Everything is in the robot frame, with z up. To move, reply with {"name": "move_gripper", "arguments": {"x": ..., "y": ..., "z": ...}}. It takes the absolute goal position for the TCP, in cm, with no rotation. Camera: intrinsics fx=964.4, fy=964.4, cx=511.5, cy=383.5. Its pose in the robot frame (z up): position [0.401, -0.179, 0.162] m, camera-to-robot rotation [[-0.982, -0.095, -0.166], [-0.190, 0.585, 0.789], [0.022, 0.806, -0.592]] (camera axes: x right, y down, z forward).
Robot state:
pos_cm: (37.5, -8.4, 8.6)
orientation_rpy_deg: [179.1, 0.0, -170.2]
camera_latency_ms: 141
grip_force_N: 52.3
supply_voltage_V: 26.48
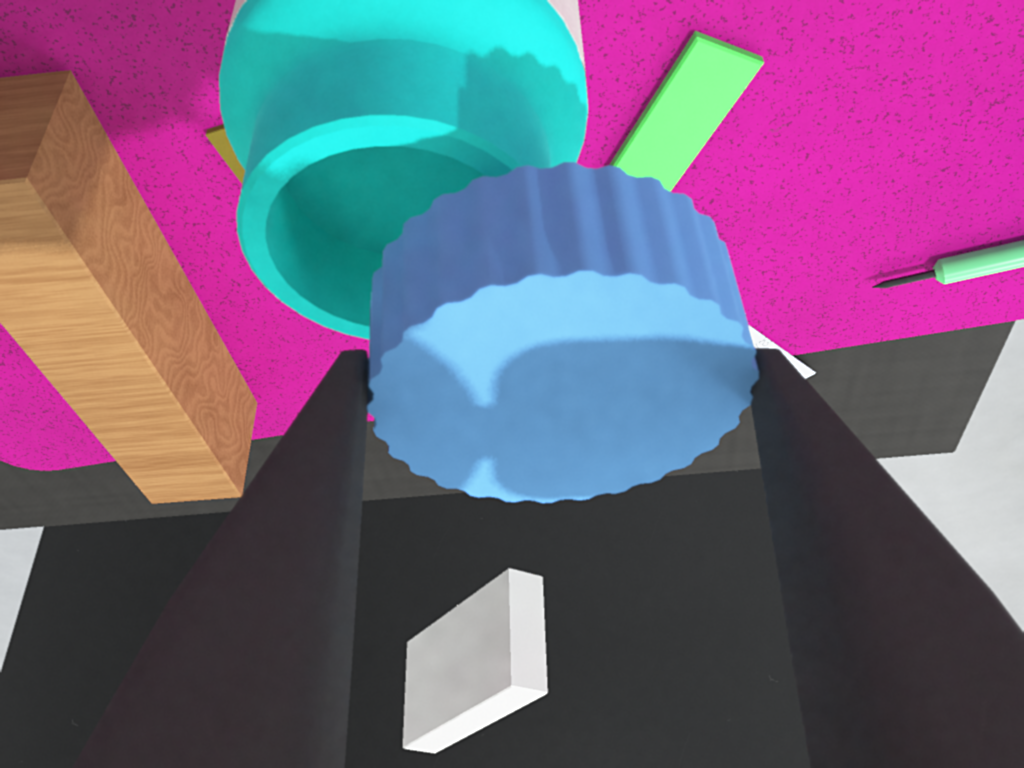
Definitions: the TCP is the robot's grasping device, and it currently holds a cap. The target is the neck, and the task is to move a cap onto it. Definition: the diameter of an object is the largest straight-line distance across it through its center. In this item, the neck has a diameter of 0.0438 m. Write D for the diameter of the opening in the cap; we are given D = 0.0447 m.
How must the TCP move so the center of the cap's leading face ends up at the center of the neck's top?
{"name": "move_gripper", "arguments": {"x": 39.6, "y": -8.3, "z": 7.8}}
